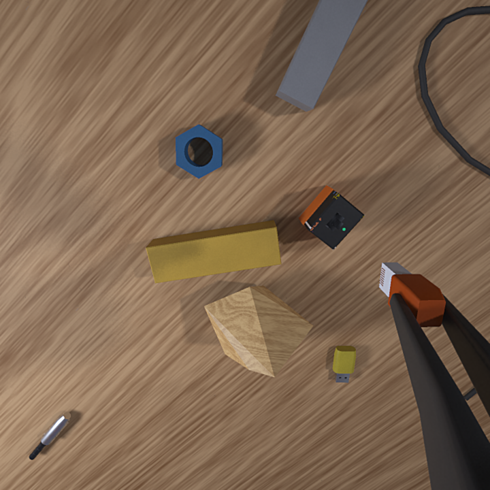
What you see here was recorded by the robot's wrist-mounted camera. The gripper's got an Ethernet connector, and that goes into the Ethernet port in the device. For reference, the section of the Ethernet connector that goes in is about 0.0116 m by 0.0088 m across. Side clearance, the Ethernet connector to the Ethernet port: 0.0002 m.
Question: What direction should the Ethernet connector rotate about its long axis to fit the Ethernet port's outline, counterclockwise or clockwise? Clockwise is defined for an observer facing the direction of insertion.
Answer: clockwise
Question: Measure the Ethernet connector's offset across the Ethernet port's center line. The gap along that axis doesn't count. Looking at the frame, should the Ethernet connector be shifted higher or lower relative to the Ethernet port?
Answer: Higher
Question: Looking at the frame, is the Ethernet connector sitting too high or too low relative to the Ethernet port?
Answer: Too low
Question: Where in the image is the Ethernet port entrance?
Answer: (334,221)
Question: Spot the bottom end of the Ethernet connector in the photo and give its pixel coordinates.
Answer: (387,274)
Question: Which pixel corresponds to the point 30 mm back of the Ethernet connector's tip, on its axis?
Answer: (424,307)
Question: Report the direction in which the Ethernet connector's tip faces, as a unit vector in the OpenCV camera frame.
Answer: [-0.01, -0.30, 0.95]
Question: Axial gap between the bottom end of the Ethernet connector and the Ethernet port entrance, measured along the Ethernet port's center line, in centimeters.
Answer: 8.91 cm
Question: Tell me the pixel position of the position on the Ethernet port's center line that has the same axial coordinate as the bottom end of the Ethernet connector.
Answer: (389,271)
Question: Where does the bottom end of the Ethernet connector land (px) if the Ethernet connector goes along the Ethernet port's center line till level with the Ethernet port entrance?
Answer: (333,223)
